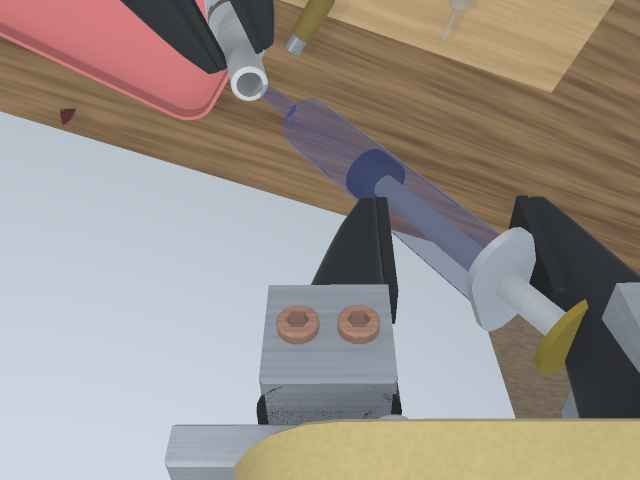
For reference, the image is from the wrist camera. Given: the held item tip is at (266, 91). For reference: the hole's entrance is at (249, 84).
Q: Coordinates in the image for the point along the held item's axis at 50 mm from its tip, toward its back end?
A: (377, 180)

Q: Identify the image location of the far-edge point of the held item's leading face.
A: (267, 97)

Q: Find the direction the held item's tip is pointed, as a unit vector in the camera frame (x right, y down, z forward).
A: [-0.55, -0.55, 0.63]

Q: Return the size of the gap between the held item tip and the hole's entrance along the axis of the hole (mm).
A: 4.0 mm

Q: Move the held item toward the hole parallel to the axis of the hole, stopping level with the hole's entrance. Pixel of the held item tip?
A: (264, 84)

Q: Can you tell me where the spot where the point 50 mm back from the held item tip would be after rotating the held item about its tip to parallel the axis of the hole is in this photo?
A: (297, 199)

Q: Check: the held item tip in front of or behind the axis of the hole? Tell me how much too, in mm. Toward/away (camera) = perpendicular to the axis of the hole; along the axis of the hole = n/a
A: Behind, 1.0 mm

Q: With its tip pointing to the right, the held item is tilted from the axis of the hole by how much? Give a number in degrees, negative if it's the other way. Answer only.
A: -21

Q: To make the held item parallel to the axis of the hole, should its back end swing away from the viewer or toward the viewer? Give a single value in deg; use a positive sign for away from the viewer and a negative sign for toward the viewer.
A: -4

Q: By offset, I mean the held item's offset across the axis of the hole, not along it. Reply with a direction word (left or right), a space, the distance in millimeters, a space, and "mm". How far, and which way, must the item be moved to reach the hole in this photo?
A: left 3.9 mm

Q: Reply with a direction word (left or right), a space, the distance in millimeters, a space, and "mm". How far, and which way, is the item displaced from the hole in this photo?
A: right 3.9 mm
